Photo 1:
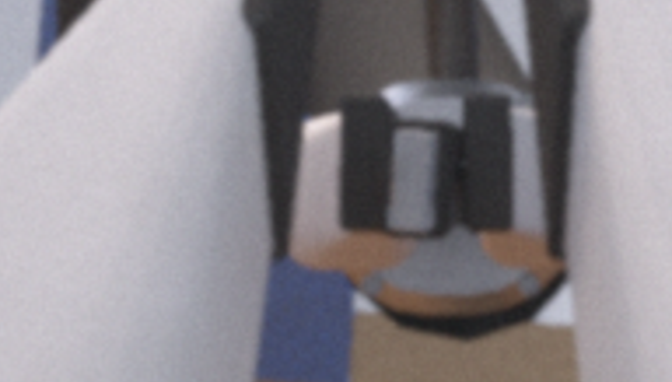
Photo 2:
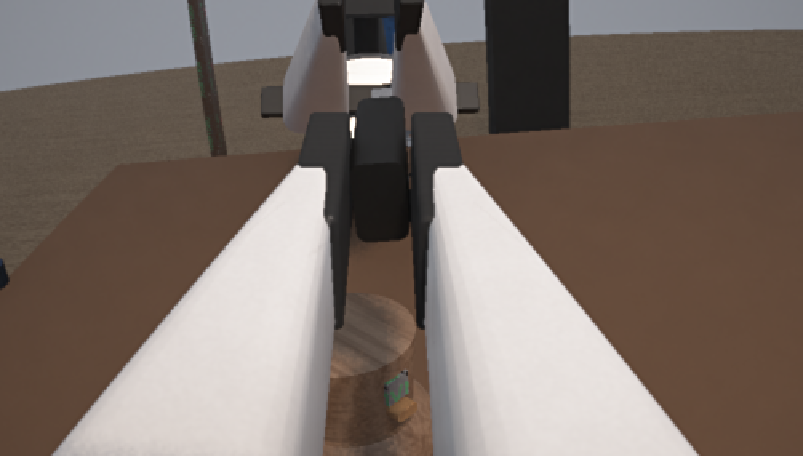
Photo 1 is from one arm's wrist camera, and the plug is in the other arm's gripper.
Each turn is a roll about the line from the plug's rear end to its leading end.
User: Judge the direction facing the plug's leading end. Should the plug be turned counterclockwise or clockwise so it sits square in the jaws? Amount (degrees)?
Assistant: 4.5° counterclockwise
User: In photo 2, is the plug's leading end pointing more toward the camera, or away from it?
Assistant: Away
